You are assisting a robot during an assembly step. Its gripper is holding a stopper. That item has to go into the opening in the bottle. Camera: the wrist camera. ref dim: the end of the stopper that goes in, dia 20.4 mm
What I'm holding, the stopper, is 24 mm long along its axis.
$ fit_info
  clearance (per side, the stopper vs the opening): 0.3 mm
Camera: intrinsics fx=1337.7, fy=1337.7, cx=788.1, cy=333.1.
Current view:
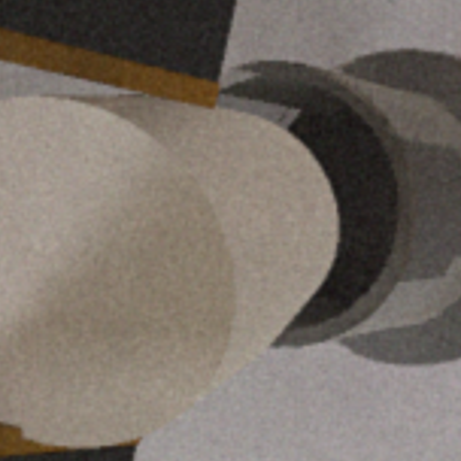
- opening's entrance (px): (275, 205)
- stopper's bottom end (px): (232, 218)
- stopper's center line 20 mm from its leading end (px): (92, 266)
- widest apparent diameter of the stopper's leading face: 223 px
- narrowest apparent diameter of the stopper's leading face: 200 px
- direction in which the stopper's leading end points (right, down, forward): [0.04, -0.23, 0.97]
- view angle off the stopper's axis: 26 degrees
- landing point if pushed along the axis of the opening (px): (274, 218)
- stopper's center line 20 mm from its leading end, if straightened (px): (82, 217)

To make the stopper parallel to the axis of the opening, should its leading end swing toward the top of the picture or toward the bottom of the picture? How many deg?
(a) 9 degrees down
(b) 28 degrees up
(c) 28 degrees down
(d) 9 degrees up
a

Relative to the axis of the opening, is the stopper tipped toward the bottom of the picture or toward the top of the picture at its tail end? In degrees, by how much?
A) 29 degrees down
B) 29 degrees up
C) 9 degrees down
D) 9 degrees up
C

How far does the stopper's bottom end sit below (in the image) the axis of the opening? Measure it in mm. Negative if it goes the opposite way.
1.1

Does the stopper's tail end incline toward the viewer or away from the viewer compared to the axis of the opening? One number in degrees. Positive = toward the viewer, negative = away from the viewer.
1
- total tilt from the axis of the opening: 9 degrees
